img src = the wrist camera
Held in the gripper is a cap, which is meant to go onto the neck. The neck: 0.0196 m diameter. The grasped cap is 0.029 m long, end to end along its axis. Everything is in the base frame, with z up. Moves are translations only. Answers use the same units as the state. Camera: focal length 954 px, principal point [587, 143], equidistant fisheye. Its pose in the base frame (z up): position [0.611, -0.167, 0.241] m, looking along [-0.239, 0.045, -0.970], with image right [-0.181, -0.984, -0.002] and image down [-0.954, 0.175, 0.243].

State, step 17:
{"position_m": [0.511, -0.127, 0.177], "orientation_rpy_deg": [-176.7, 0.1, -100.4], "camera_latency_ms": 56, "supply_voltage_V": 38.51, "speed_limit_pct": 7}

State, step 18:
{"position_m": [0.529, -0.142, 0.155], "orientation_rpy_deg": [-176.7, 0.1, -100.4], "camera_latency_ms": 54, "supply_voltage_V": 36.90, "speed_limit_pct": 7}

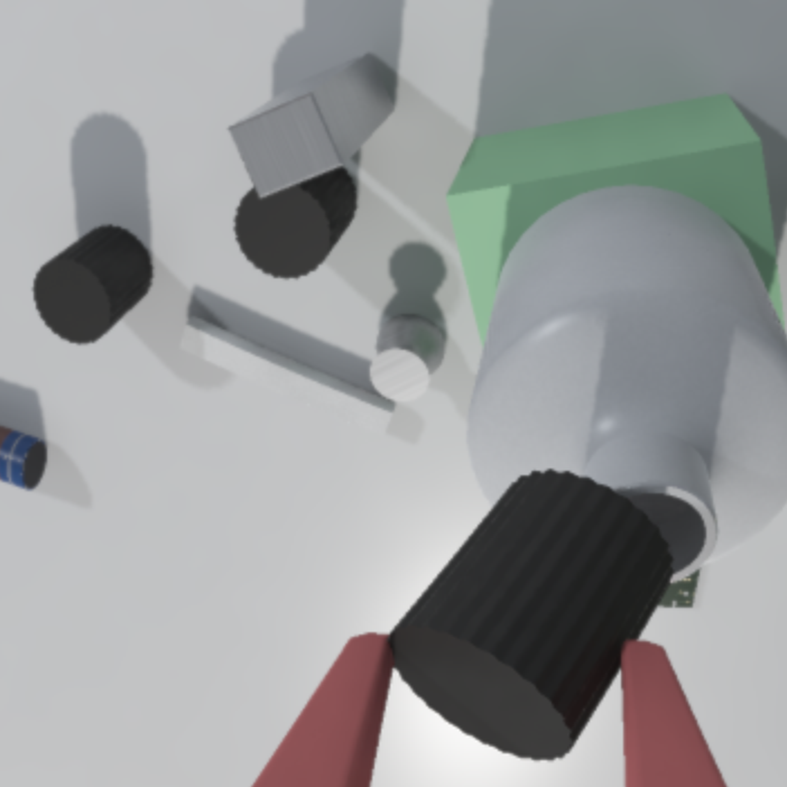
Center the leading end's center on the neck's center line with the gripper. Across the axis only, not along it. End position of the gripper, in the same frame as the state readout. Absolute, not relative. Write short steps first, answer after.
Now at [0.529, -0.142, 0.155]
Move by [-0.006, -0.008, 0.000]
x: 0.529 - 0.006 = 0.523
y: -0.142 - 0.008 = -0.150
z: 0.155 + 0.000 = 0.155
=> [0.523, -0.150, 0.155]

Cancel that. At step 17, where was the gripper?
[0.511, -0.127, 0.177]

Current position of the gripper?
[0.529, -0.142, 0.155]
